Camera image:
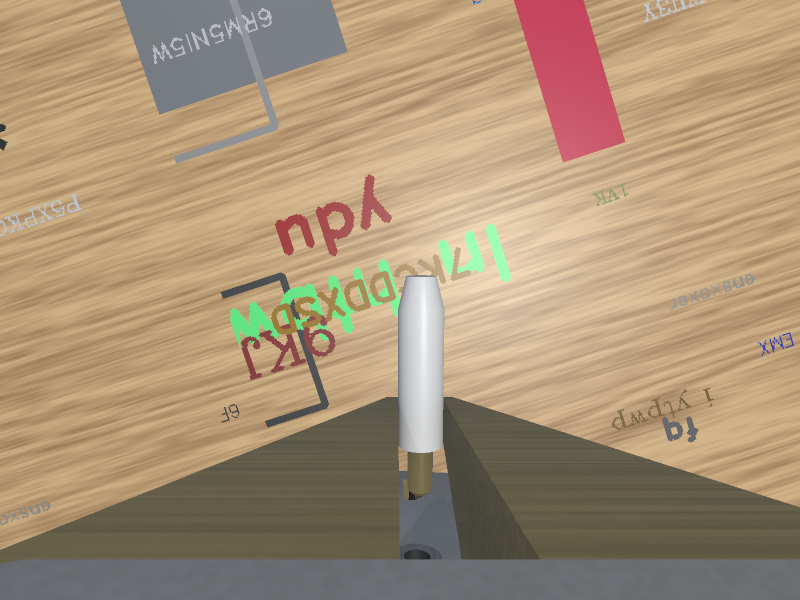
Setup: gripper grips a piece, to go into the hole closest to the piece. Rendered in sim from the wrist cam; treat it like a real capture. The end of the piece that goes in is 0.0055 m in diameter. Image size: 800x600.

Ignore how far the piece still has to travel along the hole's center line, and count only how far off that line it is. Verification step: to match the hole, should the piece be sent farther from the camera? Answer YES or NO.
NO
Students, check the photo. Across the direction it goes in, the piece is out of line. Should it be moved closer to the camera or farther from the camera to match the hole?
Closer
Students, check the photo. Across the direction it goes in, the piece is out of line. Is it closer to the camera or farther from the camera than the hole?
Farther
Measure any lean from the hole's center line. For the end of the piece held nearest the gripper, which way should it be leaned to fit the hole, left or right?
right
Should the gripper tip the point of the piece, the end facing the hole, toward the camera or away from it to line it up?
Toward the camera
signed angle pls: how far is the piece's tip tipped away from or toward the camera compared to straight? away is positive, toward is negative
+4°
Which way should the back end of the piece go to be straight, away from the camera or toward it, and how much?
Away from the camera, 4 degrees.
